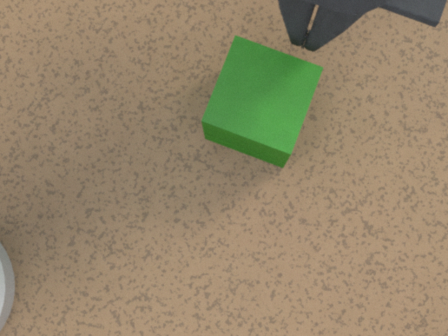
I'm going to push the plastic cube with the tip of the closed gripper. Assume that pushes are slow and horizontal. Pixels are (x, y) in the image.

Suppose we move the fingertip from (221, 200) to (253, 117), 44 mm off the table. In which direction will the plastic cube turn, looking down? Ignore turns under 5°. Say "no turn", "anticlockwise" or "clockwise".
no turn
